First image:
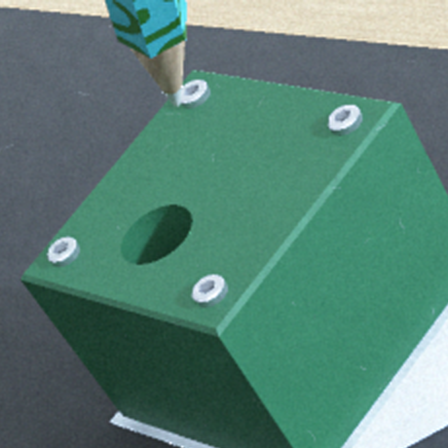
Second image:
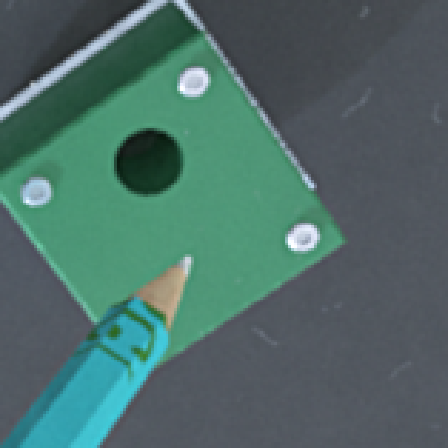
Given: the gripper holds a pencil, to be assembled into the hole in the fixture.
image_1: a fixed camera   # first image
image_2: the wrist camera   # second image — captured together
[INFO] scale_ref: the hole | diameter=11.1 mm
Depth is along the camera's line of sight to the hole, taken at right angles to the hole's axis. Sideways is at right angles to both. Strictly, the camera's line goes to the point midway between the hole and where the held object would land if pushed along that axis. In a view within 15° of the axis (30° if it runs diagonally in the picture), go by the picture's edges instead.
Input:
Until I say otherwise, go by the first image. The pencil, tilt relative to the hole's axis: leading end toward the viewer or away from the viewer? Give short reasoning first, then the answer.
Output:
If it were straight, the pencil would be seen about 58° from end-on
It's seen about 29° from end-on
Its tail end leans 58 - 29 = 29° toward the viewer, so its leading end points away from the viewer
Answer: Away
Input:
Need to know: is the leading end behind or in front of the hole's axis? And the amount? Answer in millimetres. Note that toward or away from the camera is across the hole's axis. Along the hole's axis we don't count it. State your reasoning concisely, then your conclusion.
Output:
The first image: leading end at [176, 103], hole at [156, 234]
The second image: leading end at [188, 259], hole at [148, 162]
Let g be the gap along the axis, d the offset away from the first image's camera, and s the offset to the right in the first image
s ≈ 11.8 mm
In the first image it looks 12.7 mm out along the axis: 0.82 g + 0.57 d - 0.01 s = 12.7
In the second image it looks -1.3 mm across the axis (right is positive): 0.93 d - 0.36 s = -1.3
Solving: g = 13.4 mm, d = 3.2 mm
Answer: 3.2 mm behind
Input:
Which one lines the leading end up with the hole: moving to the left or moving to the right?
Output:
Left
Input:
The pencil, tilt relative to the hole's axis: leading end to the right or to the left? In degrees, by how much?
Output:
7° left
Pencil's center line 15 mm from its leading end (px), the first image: [159, 45]
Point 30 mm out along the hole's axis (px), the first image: [46, 69]
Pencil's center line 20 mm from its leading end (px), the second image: [140, 324]
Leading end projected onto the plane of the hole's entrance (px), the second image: [174, 230]
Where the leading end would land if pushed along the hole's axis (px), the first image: [221, 176]
